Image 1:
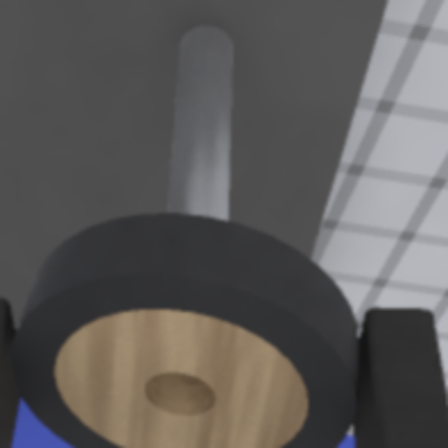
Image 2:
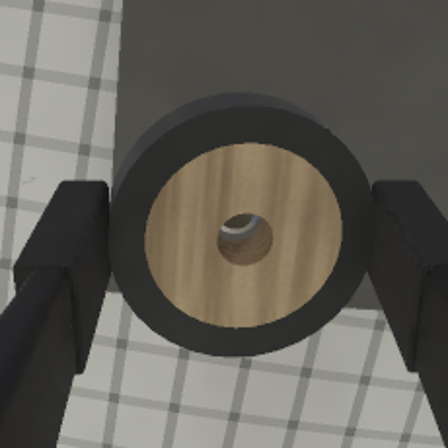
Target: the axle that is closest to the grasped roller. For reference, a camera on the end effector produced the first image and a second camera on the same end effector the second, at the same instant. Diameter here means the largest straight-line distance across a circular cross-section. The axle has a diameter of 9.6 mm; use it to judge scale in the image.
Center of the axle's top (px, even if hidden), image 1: [192, 311]
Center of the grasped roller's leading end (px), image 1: [192, 331]
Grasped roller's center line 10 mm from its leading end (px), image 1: [181, 386]
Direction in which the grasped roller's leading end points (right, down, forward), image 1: [0.16, -0.75, 0.64]
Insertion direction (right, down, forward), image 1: [0.05, -0.82, 0.57]
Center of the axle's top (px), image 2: [235, 211]
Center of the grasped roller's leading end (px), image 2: [235, 216]
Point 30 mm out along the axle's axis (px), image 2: [242, 261]
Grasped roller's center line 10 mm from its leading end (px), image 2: [244, 236]
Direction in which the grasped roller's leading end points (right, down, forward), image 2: [-0.12, -0.33, 0.94]
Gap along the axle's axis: 3 mm
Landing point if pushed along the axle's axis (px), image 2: [235, 211]
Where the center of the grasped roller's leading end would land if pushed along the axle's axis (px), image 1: [193, 311]
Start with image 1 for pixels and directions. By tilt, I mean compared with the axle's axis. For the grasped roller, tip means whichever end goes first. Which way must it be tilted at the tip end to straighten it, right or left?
left
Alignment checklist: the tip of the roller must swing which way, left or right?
left
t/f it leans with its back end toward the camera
true
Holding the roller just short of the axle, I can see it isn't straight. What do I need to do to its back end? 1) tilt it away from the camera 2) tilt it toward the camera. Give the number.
1
